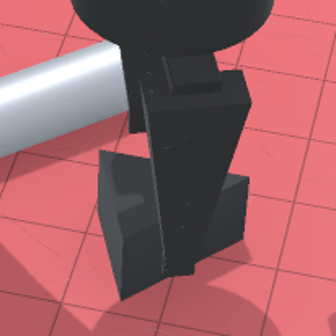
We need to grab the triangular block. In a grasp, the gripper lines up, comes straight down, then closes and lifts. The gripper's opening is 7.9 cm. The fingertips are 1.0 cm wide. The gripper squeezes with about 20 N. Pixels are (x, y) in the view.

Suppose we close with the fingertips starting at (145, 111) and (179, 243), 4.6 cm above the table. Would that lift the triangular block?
No
